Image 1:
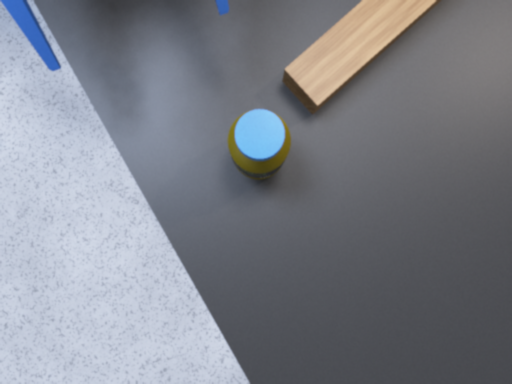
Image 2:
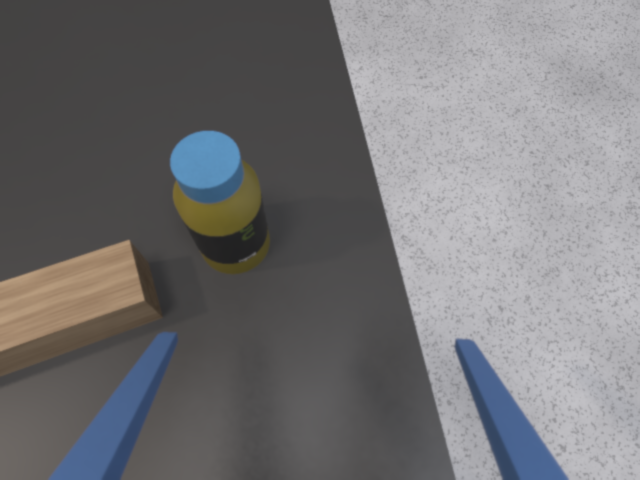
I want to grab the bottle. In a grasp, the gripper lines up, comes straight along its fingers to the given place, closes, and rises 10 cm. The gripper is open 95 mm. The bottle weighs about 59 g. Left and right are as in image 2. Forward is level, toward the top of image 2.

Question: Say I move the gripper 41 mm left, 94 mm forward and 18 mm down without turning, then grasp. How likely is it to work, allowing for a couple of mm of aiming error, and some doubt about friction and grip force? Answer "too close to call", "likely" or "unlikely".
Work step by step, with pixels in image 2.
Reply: Open fingertips: (123, 141) and (330, 146)
Their height above the table: 62 mm
Way in: clear.
The fingers overlap it by 32 mm from their tips.
Width at the pads: 27 mm
Once gripped, the pads press on it head-on.
Weight: about 59 g
Center of mass: (224, 210)
The pads can hold that.
Answer: likely

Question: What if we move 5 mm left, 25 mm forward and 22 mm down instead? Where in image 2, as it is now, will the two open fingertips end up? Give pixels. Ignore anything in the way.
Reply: (187, 288) and (421, 294)

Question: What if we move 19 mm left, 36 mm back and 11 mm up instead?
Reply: (86, 452) and (415, 459)

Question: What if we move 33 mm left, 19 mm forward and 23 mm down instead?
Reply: (117, 301) and (353, 306)

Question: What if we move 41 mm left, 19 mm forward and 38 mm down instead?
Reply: (111, 313) and (331, 318)
